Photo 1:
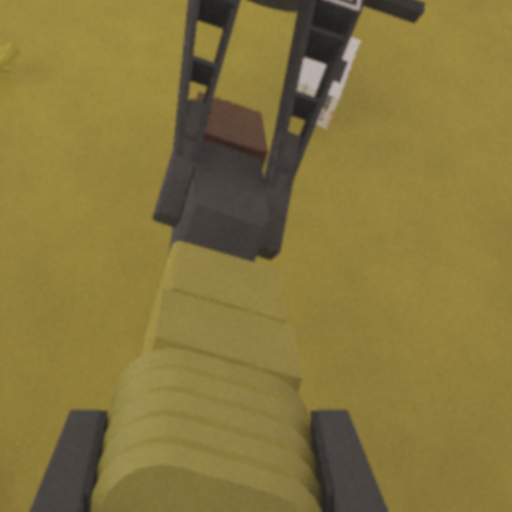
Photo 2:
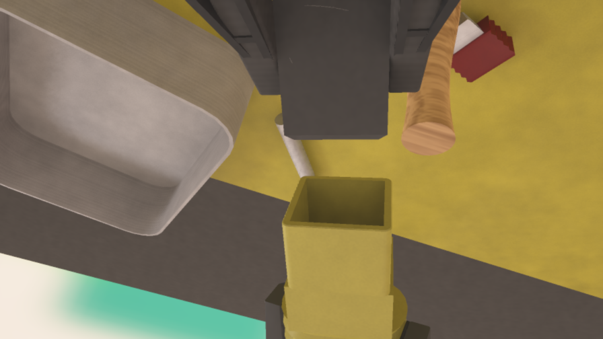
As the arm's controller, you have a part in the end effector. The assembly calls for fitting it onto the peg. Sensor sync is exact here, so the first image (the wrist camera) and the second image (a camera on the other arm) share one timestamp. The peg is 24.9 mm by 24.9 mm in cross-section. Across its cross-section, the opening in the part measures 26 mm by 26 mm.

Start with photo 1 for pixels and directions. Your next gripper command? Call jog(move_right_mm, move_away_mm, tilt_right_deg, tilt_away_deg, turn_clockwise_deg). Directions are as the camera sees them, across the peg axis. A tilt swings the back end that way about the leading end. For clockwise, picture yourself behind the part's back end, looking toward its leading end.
jog(1.3, -3.4, 0, 0, 3)
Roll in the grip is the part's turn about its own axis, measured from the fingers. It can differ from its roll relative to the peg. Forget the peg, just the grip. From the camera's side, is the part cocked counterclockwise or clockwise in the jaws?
clockwise
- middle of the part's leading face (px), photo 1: (212, 306)
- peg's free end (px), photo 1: (218, 246)
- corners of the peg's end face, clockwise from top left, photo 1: (196, 204), (261, 226), (239, 289), (174, 267)
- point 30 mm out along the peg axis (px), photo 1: (217, 304)
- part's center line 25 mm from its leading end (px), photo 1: (211, 369)
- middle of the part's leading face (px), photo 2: (340, 199)
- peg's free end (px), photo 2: (338, 124)
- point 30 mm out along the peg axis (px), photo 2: (340, 219)
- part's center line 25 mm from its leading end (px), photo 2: (342, 265)
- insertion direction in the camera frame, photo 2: [-0.06, -0.90, -0.42]
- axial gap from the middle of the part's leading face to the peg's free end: 25 mm
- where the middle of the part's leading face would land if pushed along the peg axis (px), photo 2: (338, 120)
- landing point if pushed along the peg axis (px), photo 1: (213, 257)
